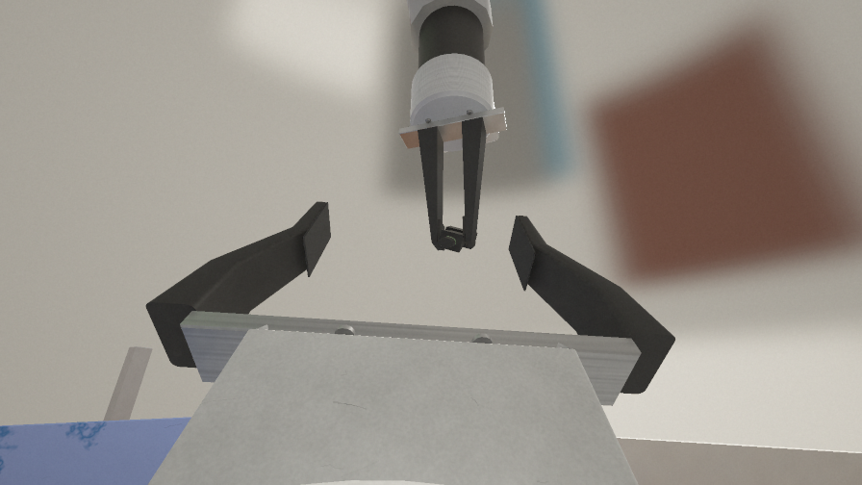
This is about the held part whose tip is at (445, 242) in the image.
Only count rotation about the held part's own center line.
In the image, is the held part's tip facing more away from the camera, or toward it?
Toward
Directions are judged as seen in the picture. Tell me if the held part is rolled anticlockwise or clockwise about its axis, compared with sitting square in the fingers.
Clockwise
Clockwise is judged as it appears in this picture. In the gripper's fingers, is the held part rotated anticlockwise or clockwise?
Clockwise
